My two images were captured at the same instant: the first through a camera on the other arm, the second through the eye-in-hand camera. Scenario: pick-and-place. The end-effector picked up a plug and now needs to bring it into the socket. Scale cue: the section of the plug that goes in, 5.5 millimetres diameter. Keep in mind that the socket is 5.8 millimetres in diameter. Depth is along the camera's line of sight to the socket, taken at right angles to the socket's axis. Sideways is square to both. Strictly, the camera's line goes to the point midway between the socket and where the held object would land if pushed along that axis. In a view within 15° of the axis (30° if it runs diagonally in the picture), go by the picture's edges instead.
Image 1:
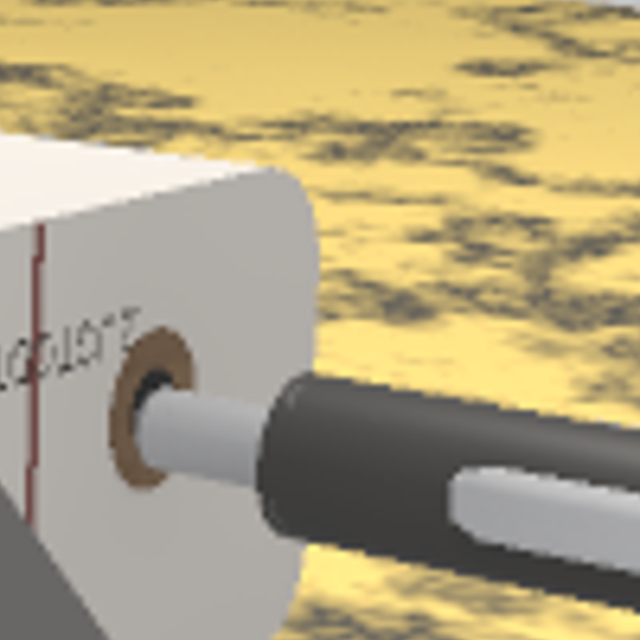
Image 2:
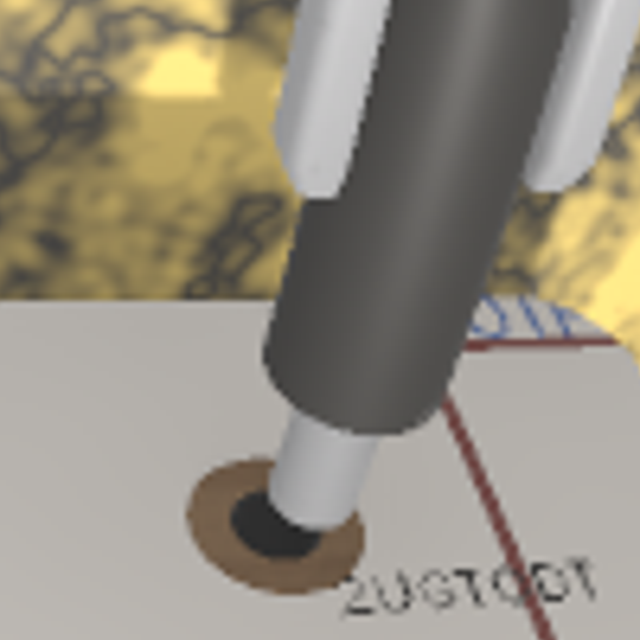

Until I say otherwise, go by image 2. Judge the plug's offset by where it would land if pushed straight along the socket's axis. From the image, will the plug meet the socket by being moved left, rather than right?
Yes
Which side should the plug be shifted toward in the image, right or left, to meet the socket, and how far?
Left, 1 mm
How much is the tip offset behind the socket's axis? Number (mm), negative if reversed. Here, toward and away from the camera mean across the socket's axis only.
2
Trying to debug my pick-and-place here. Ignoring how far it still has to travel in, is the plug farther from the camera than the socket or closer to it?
Farther
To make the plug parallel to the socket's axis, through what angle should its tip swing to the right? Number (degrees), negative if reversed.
0.2
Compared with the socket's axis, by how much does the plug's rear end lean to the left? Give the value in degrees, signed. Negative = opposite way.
-0.2
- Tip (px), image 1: [149, 425]
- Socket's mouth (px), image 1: [153, 409]
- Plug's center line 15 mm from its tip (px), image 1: [356, 466]
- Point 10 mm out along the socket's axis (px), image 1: [287, 434]
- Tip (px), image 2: [308, 504]
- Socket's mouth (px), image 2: [276, 524]
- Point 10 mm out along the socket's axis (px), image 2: [316, 403]
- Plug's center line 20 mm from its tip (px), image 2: [395, 241]
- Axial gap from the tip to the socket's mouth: 1 mm
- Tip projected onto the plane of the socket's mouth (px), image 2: [304, 515]
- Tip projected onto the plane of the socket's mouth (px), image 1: [137, 423]
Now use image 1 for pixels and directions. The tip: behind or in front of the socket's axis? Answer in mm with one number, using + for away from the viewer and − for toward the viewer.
-2
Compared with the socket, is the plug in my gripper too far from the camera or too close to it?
It's too close to the camera.
